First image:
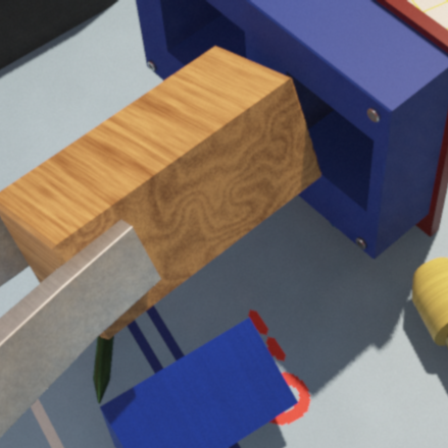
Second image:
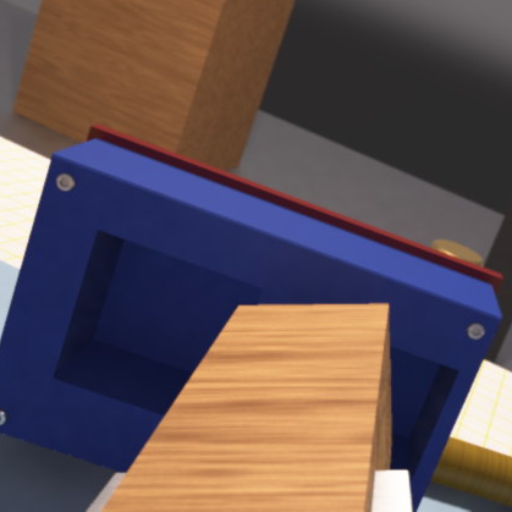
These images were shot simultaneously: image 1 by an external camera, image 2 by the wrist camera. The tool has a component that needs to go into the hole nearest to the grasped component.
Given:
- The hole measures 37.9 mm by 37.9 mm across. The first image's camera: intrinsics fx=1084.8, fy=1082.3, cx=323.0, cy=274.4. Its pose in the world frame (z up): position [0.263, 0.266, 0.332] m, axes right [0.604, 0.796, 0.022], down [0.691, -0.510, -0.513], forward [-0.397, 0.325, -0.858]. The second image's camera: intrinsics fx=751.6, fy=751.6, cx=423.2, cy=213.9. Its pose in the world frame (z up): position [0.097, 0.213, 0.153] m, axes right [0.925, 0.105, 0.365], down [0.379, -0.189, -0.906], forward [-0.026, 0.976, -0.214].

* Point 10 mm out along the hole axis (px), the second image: [366, 426]
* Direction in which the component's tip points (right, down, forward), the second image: [0.00, -0.23, 0.97]
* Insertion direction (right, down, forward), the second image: [-0.02, -0.24, 0.97]
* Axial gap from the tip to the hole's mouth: 8.6 mm
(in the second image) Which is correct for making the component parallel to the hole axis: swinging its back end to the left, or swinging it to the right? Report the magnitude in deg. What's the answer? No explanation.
Right, 1°
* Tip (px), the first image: [271, 109]
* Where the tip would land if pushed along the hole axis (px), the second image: [321, 357]
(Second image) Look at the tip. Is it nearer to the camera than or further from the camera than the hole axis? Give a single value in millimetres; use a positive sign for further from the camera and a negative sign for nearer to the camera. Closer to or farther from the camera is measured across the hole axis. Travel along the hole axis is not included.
-12.2
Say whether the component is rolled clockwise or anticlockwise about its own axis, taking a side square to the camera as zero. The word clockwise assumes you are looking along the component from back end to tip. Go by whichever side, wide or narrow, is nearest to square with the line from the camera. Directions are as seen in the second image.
Anticlockwise
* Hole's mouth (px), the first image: [327, 143]
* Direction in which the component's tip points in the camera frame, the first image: [0.72, -0.59, 0.37]
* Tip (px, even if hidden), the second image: [317, 371]
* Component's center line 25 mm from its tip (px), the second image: [302, 420]
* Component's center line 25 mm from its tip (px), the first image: [210, 152]
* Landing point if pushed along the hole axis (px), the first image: [290, 94]
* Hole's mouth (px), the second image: [368, 407]
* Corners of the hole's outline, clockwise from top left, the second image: [326, 323], [459, 370], [408, 487], [280, 443]
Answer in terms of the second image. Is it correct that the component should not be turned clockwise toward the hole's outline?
No
